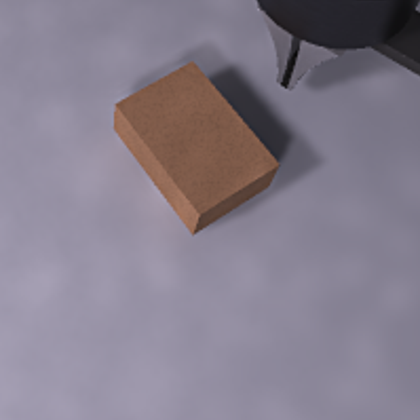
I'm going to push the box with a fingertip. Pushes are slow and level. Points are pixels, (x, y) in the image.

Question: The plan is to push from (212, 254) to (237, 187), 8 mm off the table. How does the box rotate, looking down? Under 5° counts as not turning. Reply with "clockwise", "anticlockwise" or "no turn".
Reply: anticlockwise
